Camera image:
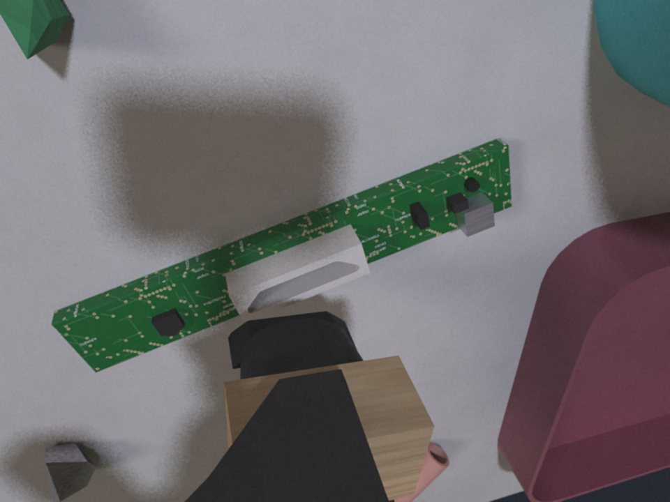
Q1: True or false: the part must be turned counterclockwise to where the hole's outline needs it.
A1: True

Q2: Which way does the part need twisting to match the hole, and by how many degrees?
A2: Counterclockwise, 20°

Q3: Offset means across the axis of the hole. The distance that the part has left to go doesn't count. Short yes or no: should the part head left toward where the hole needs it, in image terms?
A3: No

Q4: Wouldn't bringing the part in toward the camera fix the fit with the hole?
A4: Yes

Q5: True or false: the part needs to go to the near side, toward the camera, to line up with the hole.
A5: True
